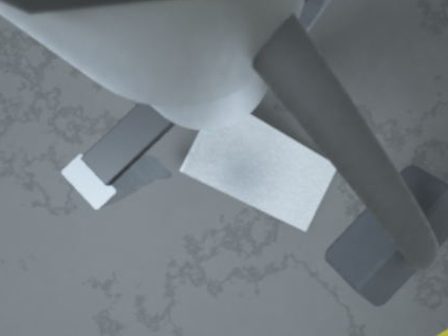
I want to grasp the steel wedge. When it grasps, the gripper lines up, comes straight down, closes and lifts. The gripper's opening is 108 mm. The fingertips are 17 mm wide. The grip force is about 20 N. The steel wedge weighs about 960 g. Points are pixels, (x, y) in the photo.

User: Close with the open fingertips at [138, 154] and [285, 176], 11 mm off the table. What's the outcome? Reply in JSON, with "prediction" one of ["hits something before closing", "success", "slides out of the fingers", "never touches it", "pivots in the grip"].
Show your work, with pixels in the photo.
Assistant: Way in: a finger hits the steel wedge at [288, 164].
Answer: {"prediction": "hits something before closing"}
